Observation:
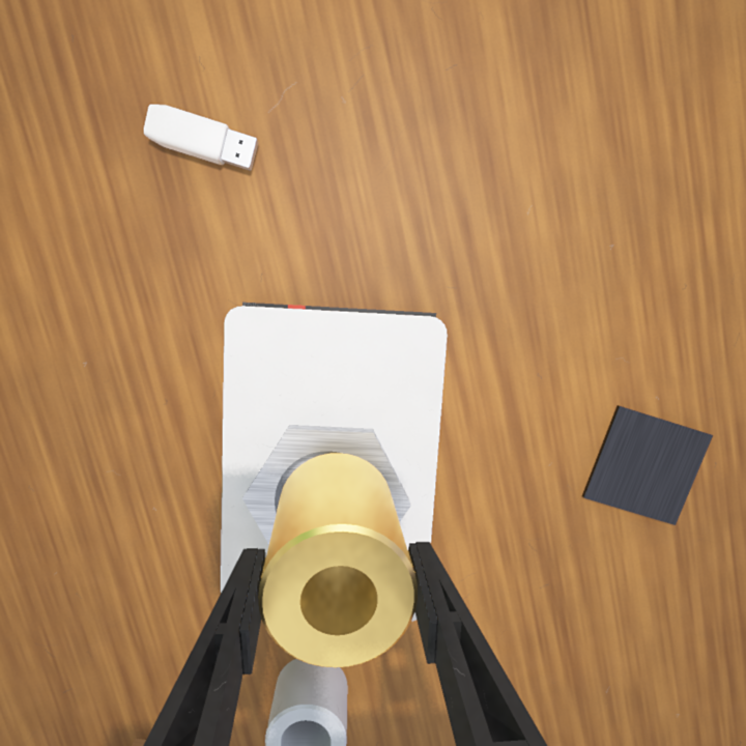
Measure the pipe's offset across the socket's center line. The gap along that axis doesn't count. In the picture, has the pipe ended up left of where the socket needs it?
No

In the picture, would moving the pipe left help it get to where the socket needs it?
Yes

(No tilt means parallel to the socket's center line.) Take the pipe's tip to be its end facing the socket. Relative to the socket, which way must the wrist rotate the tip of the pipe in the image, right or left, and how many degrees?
Right, 3 degrees

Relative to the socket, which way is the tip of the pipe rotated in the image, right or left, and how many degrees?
Left, 3 degrees

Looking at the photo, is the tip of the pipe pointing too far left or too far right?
It's pointing too far left.

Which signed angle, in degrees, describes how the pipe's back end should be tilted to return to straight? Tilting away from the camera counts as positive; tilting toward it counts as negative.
-2°

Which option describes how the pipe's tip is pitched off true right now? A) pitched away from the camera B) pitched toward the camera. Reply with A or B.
B

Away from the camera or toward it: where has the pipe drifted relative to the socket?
Toward it

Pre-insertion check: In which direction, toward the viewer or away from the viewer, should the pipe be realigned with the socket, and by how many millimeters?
Away from the viewer, 4.7 mm
